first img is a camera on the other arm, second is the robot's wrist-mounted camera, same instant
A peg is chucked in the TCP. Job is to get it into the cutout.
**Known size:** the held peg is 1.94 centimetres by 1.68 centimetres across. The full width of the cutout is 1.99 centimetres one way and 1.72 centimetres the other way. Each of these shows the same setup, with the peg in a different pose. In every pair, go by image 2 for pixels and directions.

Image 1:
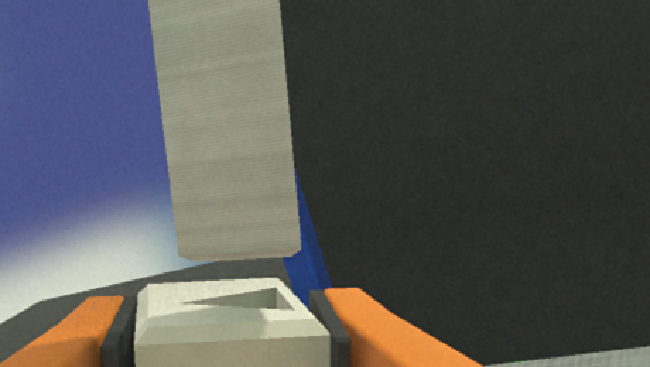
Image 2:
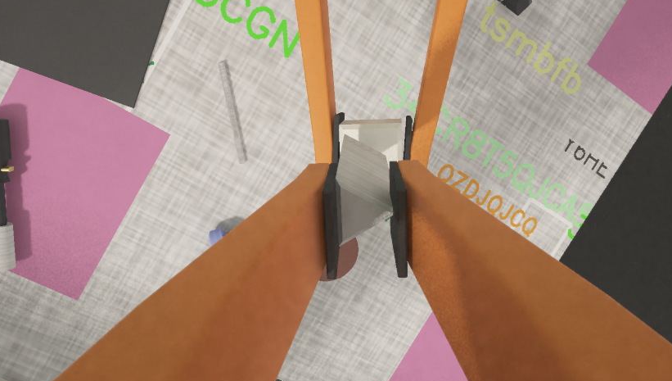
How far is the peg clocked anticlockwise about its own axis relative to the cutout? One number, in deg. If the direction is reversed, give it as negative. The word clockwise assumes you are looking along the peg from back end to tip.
0
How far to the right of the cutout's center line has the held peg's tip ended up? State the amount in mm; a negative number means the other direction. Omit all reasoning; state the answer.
0
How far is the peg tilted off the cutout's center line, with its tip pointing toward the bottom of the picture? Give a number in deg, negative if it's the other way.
-2
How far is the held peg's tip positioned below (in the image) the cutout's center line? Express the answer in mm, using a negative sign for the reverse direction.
-6
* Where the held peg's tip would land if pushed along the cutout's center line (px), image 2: (360, 152)
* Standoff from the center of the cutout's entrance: 8 mm

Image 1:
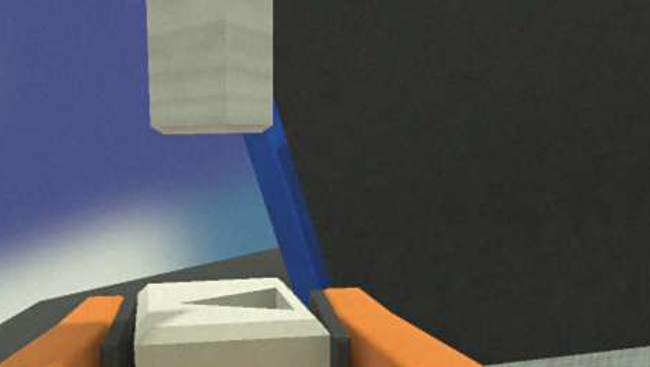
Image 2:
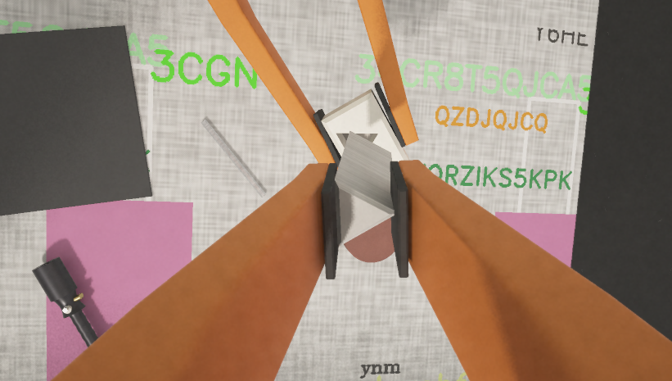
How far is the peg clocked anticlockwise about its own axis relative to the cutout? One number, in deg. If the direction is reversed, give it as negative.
-27
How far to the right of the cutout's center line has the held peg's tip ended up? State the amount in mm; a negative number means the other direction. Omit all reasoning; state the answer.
4
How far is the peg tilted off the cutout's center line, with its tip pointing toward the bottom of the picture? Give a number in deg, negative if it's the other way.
-1
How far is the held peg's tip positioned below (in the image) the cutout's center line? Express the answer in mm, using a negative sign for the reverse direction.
-2
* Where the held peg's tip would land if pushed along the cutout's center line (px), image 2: (364, 141)
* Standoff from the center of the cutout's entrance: 26 mm

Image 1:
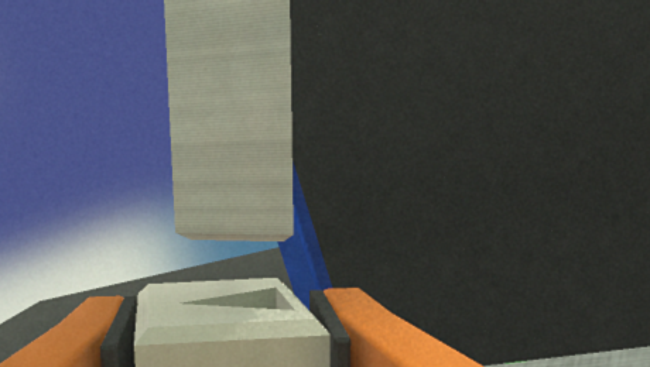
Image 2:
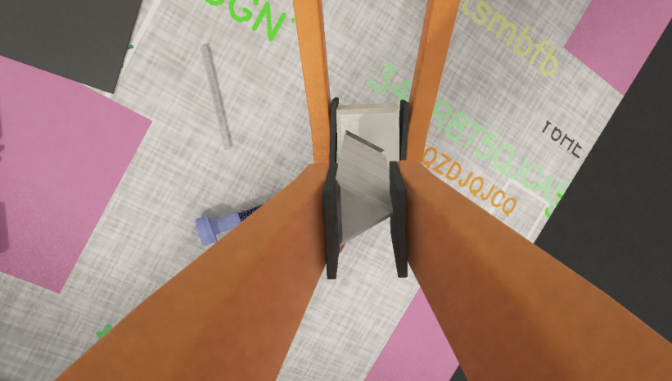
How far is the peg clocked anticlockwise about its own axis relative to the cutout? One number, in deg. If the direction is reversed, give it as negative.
0
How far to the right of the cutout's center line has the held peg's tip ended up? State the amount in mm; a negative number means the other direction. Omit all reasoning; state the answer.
0
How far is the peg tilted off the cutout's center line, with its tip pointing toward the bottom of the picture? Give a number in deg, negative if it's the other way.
0
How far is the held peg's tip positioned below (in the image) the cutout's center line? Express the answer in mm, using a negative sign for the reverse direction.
0
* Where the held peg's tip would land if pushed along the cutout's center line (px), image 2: (358, 151)
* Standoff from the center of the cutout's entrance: 10 mm
